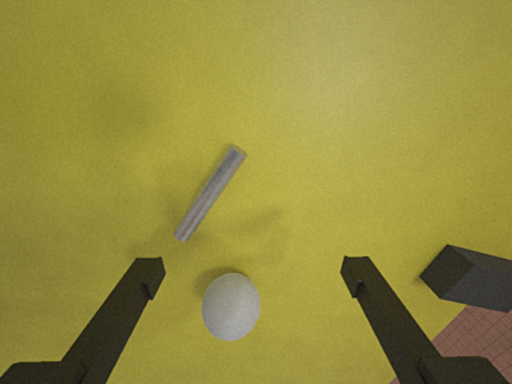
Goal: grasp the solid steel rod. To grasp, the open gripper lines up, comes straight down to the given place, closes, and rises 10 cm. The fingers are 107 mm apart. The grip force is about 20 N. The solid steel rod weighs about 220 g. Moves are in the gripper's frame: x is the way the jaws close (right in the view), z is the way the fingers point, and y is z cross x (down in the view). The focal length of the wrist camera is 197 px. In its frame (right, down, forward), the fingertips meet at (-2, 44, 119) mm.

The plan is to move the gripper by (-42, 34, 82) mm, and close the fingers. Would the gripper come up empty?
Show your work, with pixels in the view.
Open fingertips: (162, 229) and (264, 229)
Their height above the table: 7 mm
Way in: clear.
The fingers overlap it by 12 mm from their tips.
Width at the pads: 24 mm
Once gripped, the pads press on it head-on.
Weight: about 220 g
Center of mass: (207, 196), 48 mm horizontally from the middle of where it's gripped
The pads can hold that.
Answer: No.

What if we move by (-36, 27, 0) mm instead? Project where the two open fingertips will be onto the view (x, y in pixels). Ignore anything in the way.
(117, 295) and (279, 294)

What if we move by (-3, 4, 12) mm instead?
(168, 255) and (328, 254)
